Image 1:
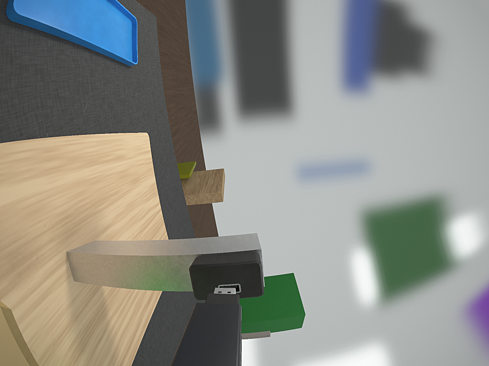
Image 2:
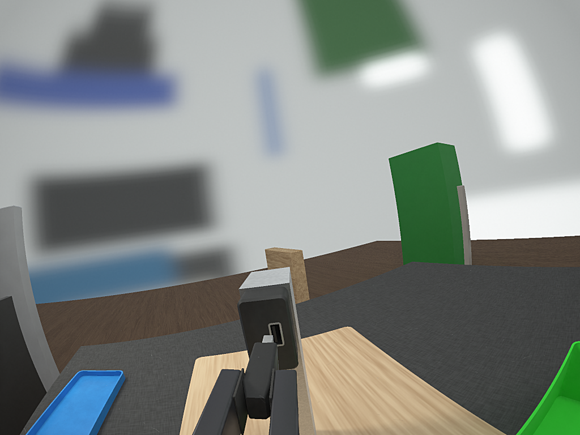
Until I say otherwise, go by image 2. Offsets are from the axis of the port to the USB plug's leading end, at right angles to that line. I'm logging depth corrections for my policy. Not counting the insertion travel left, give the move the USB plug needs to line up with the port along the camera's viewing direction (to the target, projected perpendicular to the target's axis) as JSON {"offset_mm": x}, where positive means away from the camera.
{"offset_mm": -2.4}
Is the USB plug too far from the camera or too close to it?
Too far from the camera, by 2.4 mm.
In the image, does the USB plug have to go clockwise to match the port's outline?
No.
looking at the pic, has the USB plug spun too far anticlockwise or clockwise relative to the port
clockwise
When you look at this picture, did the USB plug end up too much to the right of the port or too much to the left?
left
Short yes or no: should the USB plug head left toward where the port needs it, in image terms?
No
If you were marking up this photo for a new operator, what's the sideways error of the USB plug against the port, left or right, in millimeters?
Left, 2.8 mm
